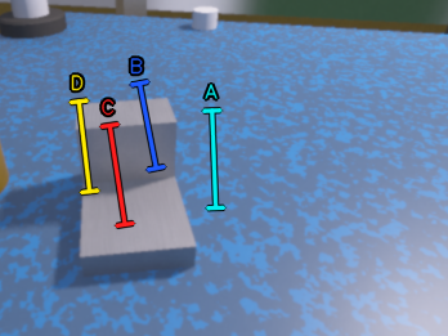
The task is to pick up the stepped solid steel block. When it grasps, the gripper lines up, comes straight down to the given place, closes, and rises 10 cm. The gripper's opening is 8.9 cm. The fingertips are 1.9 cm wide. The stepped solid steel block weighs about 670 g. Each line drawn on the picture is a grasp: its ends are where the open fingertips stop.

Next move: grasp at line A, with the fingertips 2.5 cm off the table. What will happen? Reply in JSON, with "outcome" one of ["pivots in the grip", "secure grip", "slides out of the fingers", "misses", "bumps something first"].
{"outcome": "misses"}
